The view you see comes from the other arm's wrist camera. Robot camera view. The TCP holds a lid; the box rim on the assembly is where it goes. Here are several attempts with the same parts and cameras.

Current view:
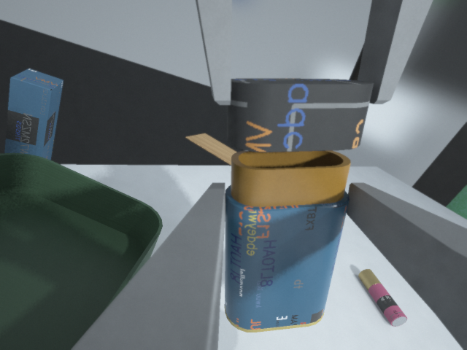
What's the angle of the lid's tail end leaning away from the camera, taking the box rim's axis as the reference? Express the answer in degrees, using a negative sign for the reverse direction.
0
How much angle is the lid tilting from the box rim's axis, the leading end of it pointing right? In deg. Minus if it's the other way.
0
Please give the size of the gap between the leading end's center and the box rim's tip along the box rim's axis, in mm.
8.4 mm

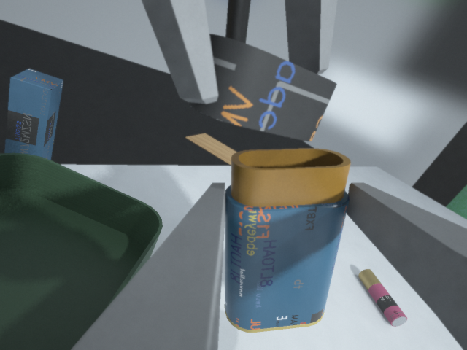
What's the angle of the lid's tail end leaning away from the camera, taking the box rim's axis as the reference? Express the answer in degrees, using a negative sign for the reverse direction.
5
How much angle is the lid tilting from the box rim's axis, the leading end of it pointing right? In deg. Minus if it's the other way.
-17
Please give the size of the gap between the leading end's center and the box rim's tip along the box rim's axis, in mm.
16.8 mm

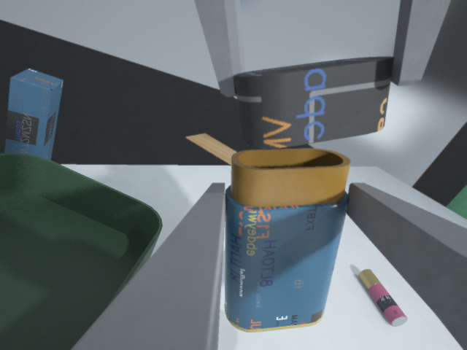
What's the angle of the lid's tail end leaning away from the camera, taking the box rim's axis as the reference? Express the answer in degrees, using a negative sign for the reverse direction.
-3
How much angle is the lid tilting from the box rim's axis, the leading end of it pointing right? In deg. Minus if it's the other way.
7
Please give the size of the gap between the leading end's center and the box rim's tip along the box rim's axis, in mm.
14.5 mm

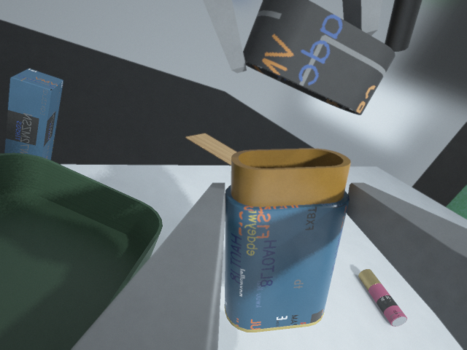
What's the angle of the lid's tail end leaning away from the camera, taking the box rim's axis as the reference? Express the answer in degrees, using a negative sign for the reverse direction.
9
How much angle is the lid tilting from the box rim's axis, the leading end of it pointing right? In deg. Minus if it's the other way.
-20
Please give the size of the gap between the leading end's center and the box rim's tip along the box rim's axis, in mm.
30.3 mm

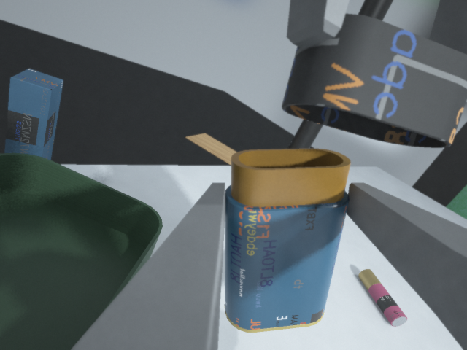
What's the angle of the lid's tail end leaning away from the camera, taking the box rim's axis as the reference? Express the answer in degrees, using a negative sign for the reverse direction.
21
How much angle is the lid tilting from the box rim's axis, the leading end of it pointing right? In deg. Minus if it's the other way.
-6
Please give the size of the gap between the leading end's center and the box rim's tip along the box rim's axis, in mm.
20.3 mm
